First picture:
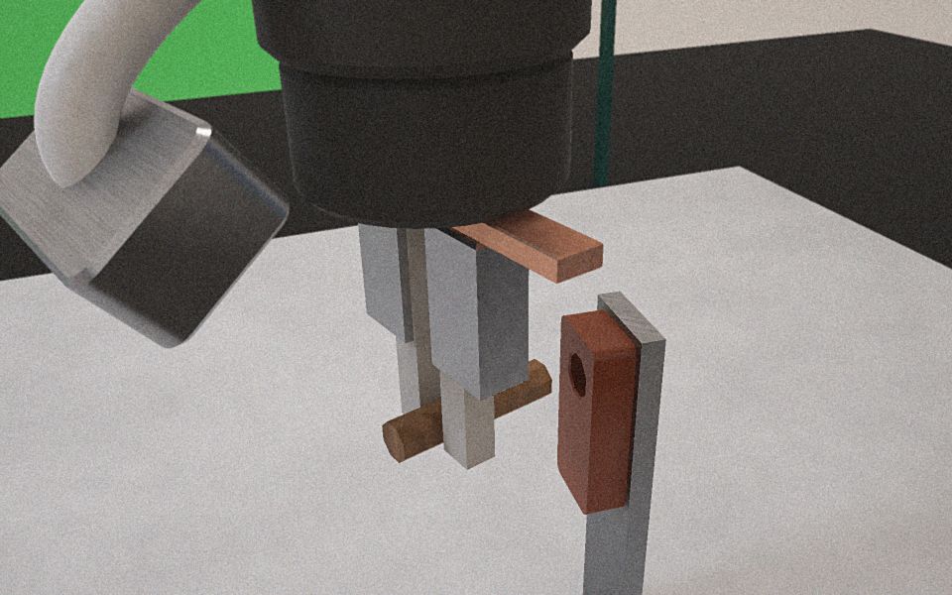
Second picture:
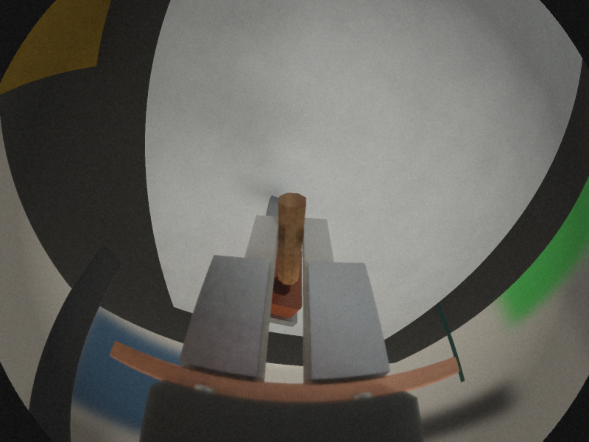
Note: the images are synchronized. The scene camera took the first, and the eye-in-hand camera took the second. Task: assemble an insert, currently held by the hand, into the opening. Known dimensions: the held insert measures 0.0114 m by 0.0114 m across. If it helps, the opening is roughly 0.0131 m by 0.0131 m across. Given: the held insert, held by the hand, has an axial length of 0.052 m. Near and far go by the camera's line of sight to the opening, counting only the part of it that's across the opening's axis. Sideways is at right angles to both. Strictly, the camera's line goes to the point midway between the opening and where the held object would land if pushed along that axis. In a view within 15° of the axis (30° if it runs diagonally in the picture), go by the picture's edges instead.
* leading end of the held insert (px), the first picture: [539, 377]
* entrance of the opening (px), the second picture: [280, 285]
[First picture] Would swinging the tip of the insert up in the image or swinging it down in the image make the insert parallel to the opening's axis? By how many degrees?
down, 11.7 degrees
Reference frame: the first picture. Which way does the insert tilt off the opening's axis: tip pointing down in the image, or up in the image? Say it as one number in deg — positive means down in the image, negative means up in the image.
-11.7
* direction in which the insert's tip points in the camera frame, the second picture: [-0.06, 0.79, 0.61]
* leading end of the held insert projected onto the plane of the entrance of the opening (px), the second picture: [281, 286]
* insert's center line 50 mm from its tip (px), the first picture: [399, 439]
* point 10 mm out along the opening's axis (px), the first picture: [546, 380]
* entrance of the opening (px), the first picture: [576, 375]
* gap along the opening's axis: 11.9 mm
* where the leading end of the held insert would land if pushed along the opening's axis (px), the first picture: [576, 371]
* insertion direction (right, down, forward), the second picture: [-0.41, 0.72, 0.56]
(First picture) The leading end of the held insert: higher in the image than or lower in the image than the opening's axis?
higher
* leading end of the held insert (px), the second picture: [288, 276]
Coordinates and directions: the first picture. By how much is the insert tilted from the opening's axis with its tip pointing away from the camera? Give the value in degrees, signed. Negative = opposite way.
16.8
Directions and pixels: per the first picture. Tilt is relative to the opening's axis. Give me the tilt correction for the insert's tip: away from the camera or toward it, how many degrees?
Toward the camera, 16.8°
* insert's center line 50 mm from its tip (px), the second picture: [292, 203]
